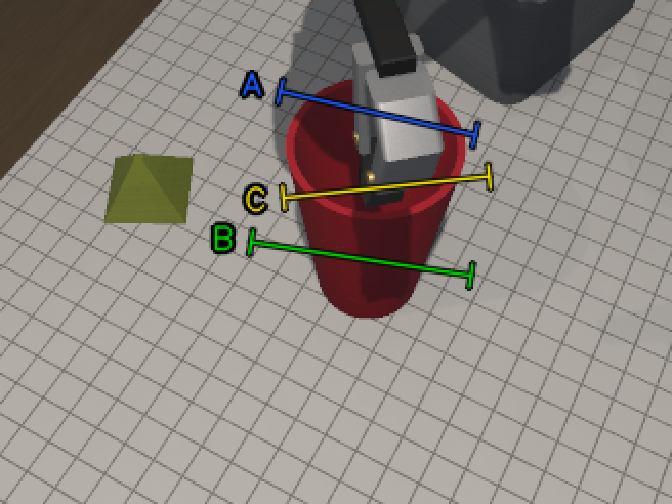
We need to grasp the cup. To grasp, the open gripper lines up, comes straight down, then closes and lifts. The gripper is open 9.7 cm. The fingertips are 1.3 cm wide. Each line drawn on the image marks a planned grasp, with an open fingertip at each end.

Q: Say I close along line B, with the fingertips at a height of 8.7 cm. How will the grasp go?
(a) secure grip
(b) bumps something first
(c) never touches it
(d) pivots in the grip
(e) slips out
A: e
